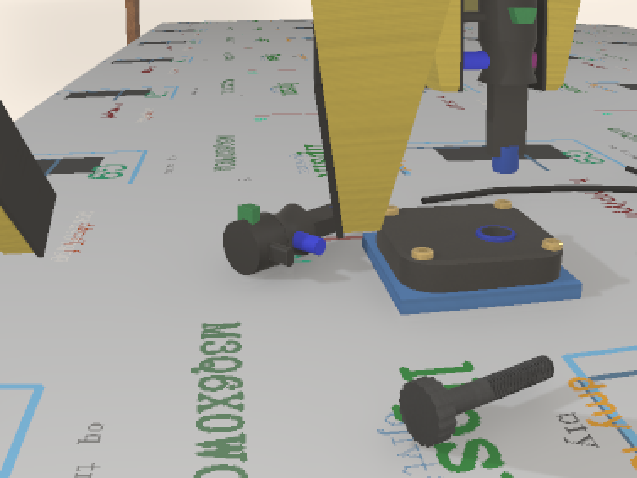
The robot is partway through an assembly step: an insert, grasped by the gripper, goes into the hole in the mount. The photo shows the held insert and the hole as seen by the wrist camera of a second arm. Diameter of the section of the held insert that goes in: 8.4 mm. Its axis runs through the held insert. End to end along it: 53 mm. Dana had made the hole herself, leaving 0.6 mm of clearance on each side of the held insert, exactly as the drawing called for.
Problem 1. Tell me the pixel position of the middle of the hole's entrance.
[496, 231]

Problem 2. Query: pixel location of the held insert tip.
[505, 170]

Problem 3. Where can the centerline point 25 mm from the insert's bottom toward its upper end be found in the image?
[507, 91]

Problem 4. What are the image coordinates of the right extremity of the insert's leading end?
[516, 171]

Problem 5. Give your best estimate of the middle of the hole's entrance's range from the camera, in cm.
23.9 cm

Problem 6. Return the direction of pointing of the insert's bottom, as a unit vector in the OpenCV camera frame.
[0.03, 0.96, 0.28]

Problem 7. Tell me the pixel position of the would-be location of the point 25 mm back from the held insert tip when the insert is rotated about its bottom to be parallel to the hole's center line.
[509, 91]

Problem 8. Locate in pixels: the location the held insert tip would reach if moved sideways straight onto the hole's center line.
[499, 173]

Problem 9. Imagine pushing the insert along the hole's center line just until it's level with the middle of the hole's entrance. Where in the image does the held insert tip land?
[501, 228]

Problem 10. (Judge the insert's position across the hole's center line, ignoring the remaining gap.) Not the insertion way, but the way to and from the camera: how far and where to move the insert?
4 mm closer to the camera

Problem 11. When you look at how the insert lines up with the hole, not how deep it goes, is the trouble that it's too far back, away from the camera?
Yes

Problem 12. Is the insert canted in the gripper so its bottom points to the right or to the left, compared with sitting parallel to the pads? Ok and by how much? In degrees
2° right

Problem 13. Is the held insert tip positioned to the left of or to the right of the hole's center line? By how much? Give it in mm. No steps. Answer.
2 mm right

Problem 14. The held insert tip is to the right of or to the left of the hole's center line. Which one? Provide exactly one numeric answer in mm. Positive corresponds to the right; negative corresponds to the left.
2

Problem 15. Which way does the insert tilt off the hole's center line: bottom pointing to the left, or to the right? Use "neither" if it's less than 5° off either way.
neither
